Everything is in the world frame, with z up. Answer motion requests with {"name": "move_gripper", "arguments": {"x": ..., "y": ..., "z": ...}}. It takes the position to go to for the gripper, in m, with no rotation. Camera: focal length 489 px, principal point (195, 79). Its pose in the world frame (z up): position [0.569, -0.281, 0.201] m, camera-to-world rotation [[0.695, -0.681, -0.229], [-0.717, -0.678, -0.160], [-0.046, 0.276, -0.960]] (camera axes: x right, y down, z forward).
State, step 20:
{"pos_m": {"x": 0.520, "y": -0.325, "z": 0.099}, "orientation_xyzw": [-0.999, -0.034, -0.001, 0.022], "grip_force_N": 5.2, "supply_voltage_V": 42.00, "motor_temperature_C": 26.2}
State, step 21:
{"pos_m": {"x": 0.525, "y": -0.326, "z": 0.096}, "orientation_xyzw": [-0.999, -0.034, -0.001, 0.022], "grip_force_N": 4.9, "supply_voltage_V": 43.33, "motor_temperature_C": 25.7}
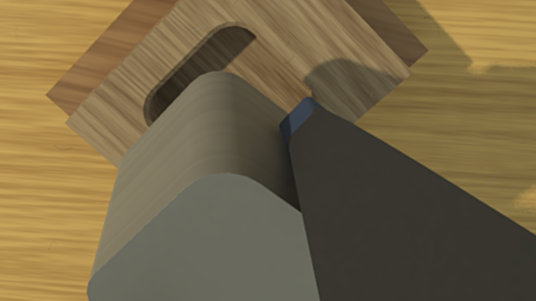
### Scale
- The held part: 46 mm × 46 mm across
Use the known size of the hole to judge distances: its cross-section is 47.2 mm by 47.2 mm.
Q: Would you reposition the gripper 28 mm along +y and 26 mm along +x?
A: {"name": "move_gripper", "arguments": {"x": 0.551, "y": -0.298, "z": 0.096}}
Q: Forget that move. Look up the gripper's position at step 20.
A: {"x": 0.520, "y": -0.325, "z": 0.099}
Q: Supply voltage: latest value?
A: 43.33 V
